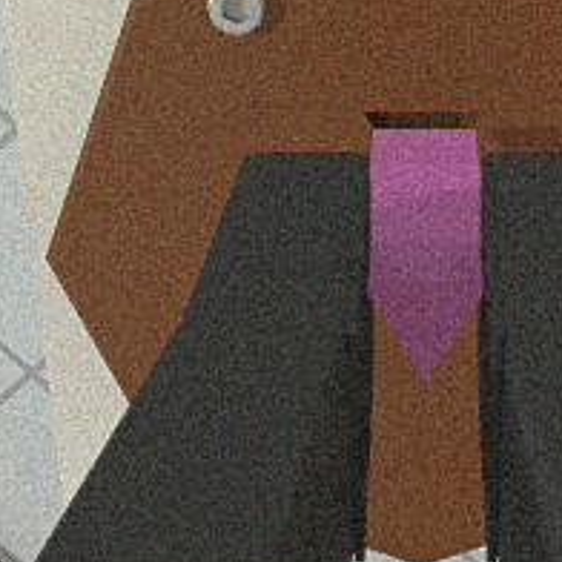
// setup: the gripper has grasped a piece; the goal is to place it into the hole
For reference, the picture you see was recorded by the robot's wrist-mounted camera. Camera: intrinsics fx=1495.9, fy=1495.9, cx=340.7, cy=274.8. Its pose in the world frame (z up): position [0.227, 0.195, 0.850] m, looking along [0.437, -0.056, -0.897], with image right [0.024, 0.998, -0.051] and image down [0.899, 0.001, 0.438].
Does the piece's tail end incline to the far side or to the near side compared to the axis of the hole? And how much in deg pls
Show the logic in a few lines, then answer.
If it were straight, the piece would be seen about 21° from end-on
It's seen about 21° from end-on
Its tail end leans 21 - 21 = 0°
Answer: 0°
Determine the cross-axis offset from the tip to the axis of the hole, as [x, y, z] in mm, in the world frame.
[1.9, -0.2, 0.0]
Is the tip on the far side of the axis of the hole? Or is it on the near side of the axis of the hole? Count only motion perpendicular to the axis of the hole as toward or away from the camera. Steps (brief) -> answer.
Tip at [424, 156], hole at [422, 144]
Gap along the axis ≈ 8.3 mm
Pushed straight in, it lands at [424, 128]
Its miss has a component of 16.2 px to the near side
Scale that way ≈ 8.67 px/mm
Offset = 16.2 / 8.67 = 1.9 mm
Answer: near side
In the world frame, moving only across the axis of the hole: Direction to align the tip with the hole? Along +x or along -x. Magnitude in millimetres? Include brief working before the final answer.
Move right ≈ -0.2 mm, along [0.00, 1.00, 0.00]
Move to the far side ≈ 1.9 mm, along [1.00, 0.00, 0.00]
x: -0.2 × 0.0 + 1.9 × 1.0 = 1.9 mm
Answer: 1.9 mm +x
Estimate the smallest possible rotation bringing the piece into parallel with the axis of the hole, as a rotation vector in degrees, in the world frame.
[0, 0, 0]
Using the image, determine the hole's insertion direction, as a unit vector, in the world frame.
[0.00, 0.00, -1.00]
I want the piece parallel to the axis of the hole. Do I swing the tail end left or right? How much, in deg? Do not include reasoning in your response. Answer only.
0°
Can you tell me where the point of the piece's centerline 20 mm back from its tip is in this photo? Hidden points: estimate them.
[425, 236]
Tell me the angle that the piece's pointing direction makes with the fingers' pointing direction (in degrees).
7
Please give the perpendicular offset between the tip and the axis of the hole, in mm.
1.9
